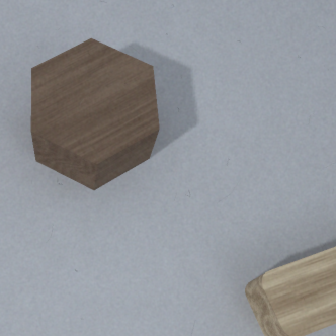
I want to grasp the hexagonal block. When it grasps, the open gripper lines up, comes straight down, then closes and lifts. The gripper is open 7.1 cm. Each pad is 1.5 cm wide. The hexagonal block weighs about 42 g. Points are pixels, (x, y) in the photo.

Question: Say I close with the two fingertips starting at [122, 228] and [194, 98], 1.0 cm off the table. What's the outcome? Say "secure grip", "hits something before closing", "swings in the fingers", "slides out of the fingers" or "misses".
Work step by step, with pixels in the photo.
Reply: Way in: clear.
The fingers overlap it by 2.1 cm from their tips.
They meet a corner or a slope.
That's too steep for friction to hold.
Answer: slides out of the fingers
